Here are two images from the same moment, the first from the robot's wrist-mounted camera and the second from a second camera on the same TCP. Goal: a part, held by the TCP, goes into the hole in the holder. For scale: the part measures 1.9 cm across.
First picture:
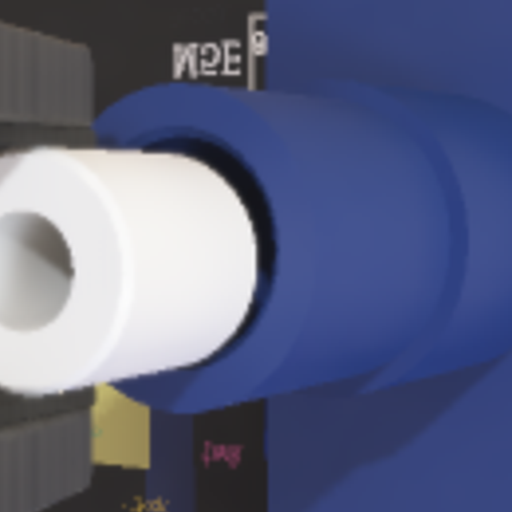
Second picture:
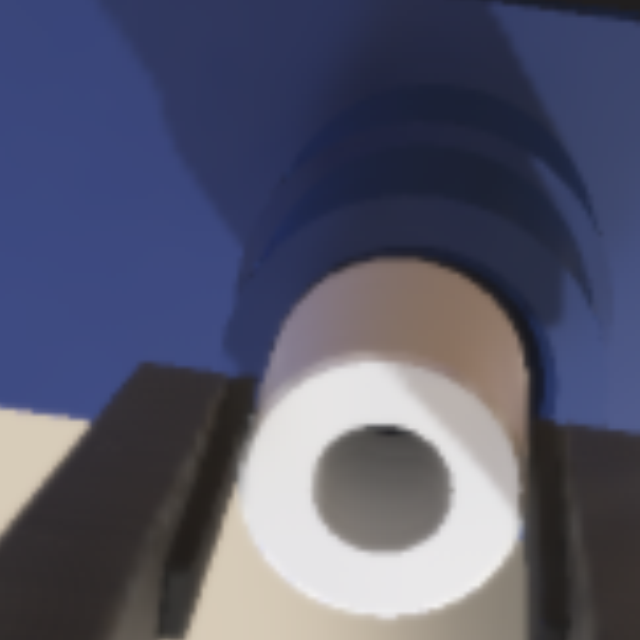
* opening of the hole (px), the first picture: (174, 248)
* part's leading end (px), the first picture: (160, 260)
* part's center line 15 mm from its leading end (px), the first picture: (63, 268)
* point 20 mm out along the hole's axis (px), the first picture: (21, 257)
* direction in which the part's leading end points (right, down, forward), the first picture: [0.39, 0.00, 0.92]
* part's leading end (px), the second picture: (398, 379)
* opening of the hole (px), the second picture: (411, 386)
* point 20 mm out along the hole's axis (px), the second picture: (399, 466)
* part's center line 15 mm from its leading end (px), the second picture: (386, 457)
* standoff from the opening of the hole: 1.1 mm
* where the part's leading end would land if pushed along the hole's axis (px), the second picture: (398, 375)
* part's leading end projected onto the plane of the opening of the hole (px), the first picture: (168, 260)
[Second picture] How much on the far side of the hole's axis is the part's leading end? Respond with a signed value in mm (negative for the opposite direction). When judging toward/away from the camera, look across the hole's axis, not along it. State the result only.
-0.7
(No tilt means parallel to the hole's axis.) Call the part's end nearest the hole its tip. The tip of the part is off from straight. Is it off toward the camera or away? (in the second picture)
toward
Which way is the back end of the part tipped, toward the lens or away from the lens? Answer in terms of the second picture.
Away from the lens
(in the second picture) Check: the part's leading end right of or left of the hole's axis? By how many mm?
1.1 mm left
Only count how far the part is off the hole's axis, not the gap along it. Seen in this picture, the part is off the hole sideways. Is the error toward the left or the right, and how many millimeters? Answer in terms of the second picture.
Toward the left, 1.1 mm
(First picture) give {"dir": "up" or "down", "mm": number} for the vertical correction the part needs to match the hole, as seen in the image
{"dir": "up", "mm": 1.0}
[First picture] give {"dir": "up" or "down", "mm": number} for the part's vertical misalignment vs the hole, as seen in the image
{"dir": "down", "mm": 1.0}
